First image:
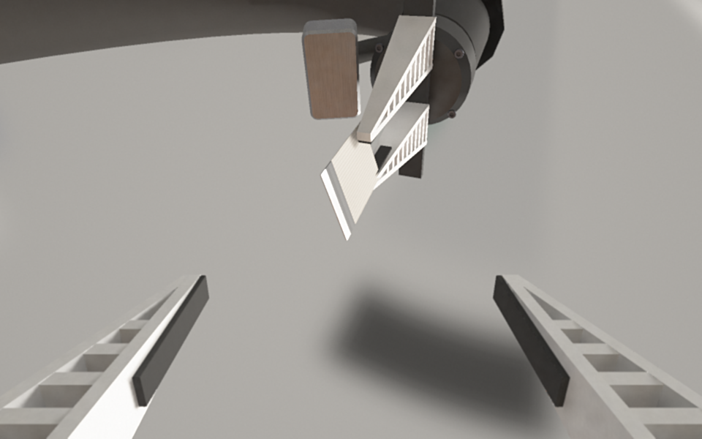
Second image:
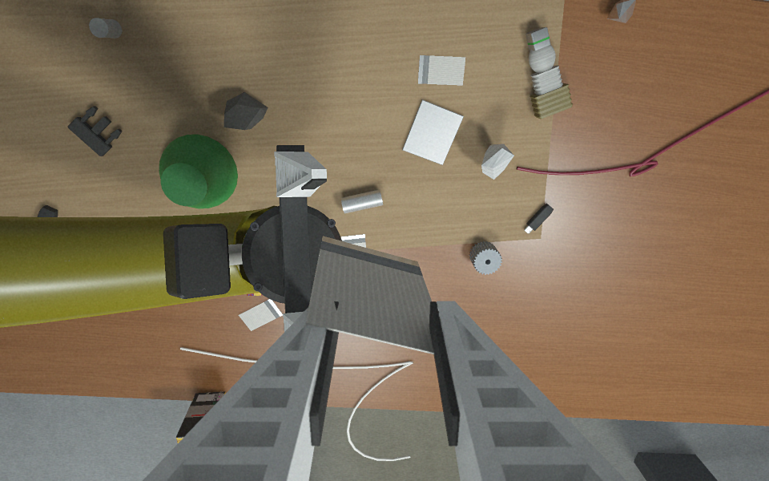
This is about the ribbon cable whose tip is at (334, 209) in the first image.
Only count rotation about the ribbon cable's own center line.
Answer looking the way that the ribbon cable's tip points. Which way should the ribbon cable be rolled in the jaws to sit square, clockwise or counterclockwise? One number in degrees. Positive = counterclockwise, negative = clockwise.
17.3
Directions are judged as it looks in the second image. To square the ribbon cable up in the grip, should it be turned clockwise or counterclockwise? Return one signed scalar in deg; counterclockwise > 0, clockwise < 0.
17.3
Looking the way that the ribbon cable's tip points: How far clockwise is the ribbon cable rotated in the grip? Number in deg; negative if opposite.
17.3
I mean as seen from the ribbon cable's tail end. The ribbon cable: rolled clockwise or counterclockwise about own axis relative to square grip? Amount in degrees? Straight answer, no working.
Clockwise, 17.3°
